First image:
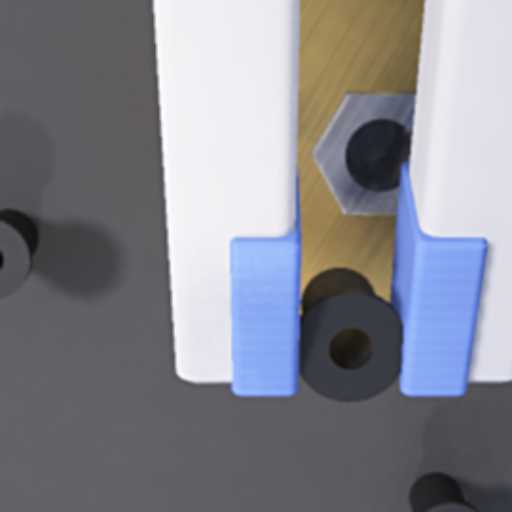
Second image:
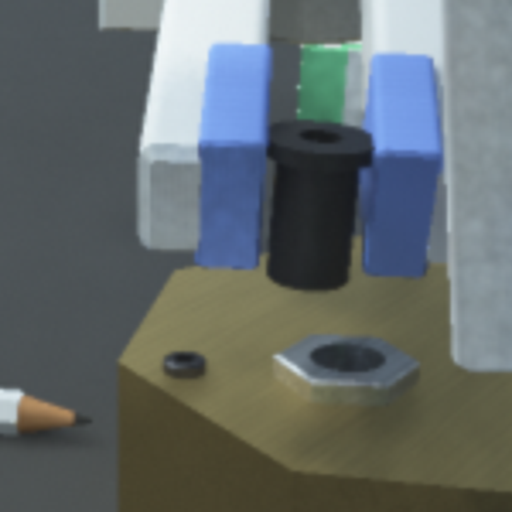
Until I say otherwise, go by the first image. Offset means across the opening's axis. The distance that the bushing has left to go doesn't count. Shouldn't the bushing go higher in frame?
Yes
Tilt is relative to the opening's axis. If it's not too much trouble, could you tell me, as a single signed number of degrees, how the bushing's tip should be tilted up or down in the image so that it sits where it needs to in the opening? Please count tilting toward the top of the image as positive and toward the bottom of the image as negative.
-2.4°
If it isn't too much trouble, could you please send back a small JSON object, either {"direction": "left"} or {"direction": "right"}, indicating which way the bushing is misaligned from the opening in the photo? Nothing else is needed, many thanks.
{"direction": "left"}
